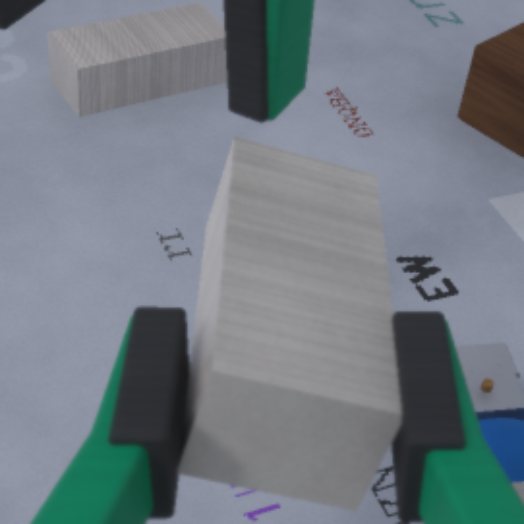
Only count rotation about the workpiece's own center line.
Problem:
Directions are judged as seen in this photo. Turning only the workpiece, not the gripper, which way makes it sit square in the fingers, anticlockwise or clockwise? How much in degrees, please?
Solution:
16 deg anticlockwise
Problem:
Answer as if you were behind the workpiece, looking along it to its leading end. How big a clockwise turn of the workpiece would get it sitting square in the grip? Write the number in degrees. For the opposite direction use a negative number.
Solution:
-16
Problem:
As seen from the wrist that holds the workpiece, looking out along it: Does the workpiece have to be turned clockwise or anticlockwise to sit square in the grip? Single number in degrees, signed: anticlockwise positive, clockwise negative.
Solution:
16
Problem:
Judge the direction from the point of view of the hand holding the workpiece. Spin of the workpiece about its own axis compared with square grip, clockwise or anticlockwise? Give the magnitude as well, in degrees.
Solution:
16 deg clockwise
